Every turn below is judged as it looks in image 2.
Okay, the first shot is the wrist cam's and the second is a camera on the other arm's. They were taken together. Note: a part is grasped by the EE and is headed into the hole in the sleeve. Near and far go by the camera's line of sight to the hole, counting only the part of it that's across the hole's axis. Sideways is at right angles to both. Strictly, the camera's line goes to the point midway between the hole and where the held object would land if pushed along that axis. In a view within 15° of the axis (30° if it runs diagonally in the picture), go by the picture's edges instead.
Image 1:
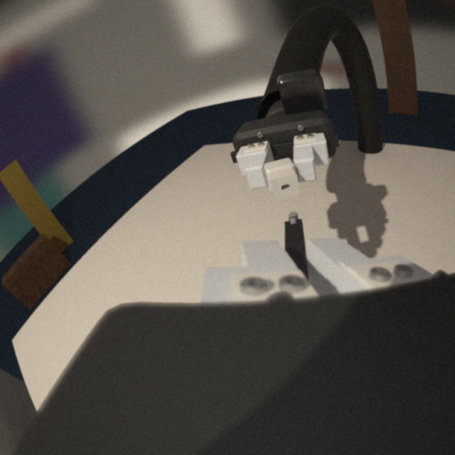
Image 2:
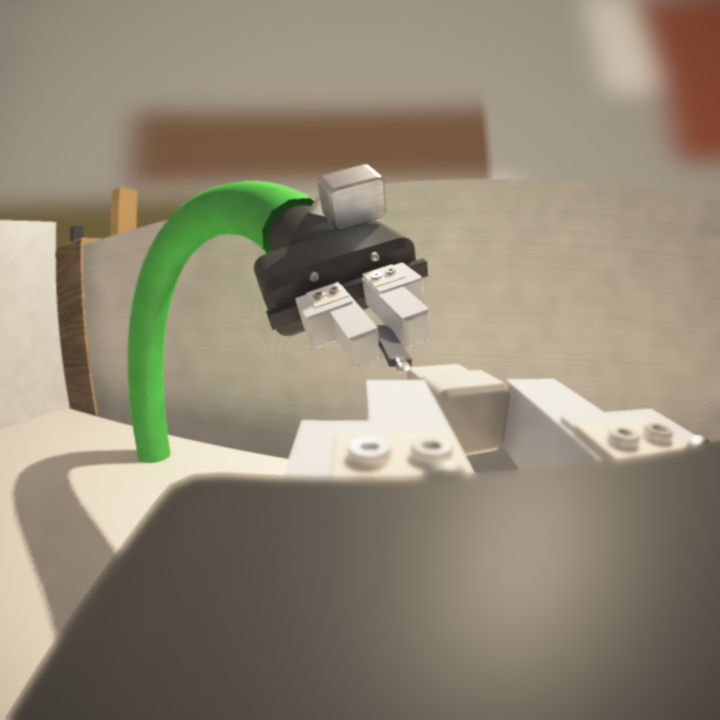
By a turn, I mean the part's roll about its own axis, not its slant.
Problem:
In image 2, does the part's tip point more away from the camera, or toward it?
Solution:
Toward
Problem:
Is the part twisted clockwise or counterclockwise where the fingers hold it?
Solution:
Clockwise
